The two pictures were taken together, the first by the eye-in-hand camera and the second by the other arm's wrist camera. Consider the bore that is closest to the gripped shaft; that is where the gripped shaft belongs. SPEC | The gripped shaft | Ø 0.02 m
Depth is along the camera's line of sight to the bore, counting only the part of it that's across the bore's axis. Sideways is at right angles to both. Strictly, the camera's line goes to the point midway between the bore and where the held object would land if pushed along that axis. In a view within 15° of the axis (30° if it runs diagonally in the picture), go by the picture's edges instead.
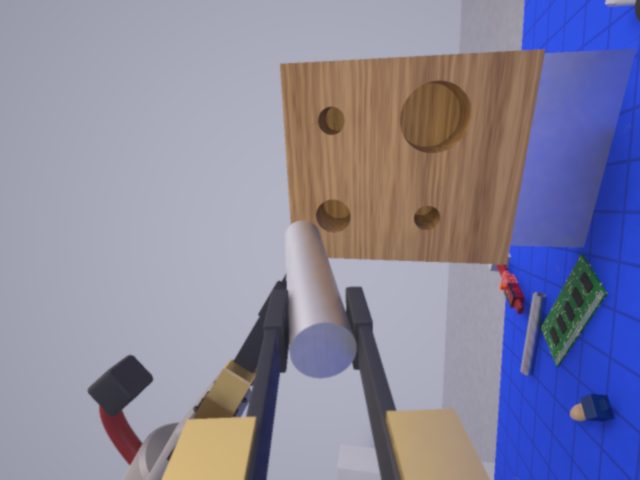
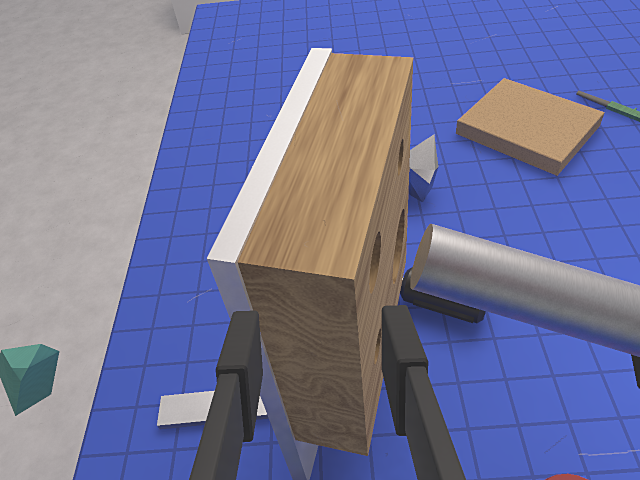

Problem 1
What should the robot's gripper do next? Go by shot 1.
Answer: Swing the gripped shaft's rear end 13° to the left and 8° further from the camera, pivoting on its tip. Move the gripped shaft 0.0106 m to the right and 0.0140 m nearer to the camera. Then guide it straight in.
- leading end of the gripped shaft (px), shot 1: (302, 237)
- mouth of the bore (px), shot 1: (333, 216)
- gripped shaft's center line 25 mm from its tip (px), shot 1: (305, 253)
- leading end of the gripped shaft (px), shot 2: (421, 256)
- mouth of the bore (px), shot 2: (375, 262)
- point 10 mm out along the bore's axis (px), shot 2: (405, 266)
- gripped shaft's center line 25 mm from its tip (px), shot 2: (503, 280)
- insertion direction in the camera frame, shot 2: [-0.97, -0.13, 0.23]
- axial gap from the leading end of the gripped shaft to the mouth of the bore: 0.0154 m
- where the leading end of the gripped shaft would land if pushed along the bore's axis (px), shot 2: (369, 249)
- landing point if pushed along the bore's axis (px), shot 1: (307, 228)
